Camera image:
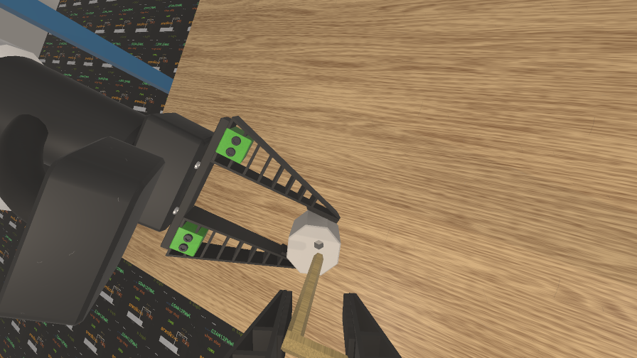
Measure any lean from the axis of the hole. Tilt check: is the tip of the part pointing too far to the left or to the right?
right

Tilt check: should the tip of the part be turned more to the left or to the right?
left

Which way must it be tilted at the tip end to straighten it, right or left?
left

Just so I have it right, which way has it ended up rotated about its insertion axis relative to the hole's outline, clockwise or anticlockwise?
Anticlockwise

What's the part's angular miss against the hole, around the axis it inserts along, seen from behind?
10 degrees counterclockwise

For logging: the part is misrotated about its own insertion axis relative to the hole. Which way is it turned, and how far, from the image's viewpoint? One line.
counterclockwise 10 degrees

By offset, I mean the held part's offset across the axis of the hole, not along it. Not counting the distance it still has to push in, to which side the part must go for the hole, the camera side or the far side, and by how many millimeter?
To the camera side, 2 mm.

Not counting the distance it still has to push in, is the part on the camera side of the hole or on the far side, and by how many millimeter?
On the far side, 2 mm.

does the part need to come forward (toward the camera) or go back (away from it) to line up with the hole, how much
forward, 2 mm

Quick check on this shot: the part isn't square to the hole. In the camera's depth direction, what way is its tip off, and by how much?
Away from the camera, 4°

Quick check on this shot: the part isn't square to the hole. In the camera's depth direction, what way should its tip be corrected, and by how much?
Toward the camera, 4°
